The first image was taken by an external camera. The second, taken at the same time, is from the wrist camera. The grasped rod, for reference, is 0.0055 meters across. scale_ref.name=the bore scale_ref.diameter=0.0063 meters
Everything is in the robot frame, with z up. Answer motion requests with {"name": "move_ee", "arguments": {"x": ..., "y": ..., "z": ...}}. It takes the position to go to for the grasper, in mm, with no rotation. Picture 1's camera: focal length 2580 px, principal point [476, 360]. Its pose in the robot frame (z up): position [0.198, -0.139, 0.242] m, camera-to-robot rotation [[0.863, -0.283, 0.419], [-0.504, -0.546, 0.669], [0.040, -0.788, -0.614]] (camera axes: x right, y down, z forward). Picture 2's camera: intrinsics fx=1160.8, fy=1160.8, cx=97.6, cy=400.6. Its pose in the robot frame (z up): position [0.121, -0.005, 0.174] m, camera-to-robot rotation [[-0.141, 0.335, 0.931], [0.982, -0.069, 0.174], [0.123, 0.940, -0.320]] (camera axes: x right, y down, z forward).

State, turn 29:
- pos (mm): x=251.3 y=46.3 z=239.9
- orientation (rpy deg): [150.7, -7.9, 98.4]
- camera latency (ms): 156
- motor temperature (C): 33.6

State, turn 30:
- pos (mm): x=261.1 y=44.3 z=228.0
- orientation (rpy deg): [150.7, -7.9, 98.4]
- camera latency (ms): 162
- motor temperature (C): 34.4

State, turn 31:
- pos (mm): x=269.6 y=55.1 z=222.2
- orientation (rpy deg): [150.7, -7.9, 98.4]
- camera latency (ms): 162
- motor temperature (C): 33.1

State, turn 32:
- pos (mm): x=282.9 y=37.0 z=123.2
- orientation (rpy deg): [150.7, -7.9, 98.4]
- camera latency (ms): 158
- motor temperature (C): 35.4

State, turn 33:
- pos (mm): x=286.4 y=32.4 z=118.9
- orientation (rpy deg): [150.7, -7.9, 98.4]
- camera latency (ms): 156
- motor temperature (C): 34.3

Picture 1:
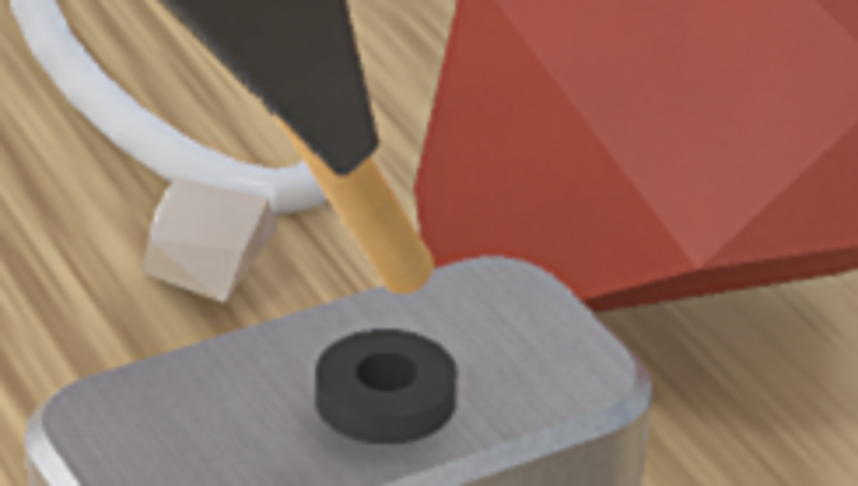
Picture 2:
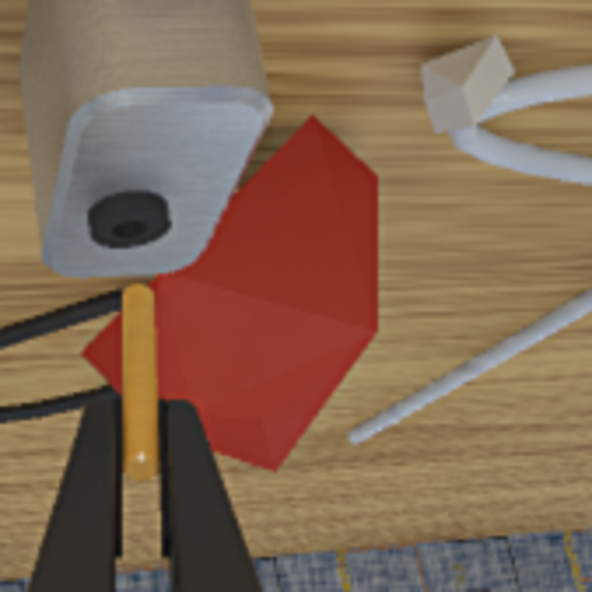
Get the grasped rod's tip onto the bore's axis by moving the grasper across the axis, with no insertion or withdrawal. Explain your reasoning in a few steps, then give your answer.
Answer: Now at x=286.4 y=32.4 z=118.9
Move by x=-2.3 y=-0.2 z=0.0
x: 286.4 - 2.3 = 284.1
y: 32.4 - 0.2 = 32.2
z: 118.9 + 0.0 = 118.9
So: {"name": "move_ee", "arguments": {"x": 284.1, "y": 32.2, "z": 118.9}}
